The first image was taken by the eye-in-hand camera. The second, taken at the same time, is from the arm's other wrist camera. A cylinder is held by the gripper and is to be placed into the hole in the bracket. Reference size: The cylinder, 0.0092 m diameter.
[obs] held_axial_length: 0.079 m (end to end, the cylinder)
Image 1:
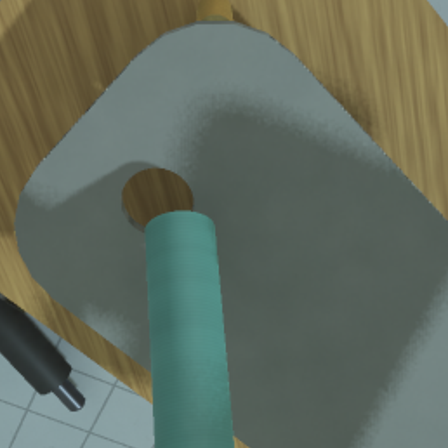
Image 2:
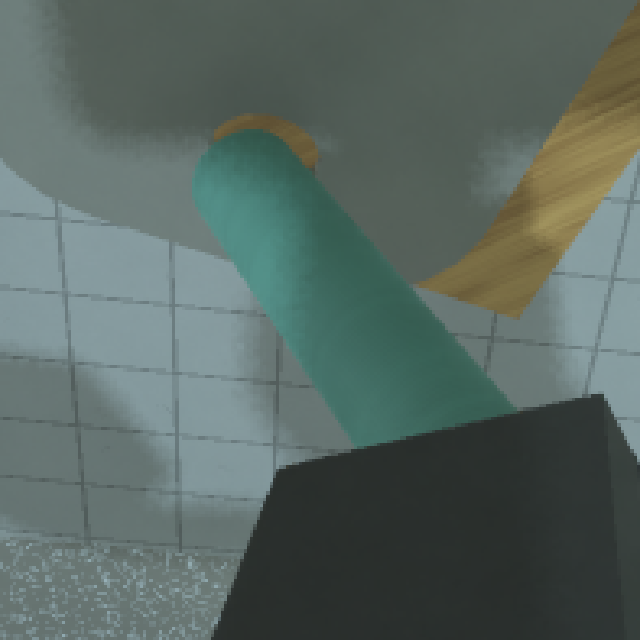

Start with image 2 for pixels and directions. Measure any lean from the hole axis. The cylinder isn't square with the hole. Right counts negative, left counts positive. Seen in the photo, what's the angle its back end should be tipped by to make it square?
24.1°
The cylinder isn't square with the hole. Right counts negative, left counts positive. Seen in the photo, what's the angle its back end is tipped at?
-24.1°
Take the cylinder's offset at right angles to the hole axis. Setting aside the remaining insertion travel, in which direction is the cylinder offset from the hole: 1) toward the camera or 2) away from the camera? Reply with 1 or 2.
1
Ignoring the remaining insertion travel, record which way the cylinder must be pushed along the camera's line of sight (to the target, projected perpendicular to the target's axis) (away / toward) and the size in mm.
Away, 3.3 mm
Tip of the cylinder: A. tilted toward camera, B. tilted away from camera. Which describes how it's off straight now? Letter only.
B
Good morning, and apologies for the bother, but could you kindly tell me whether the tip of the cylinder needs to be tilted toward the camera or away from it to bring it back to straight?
Toward
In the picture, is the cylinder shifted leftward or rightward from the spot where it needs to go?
It's shifted leftward.
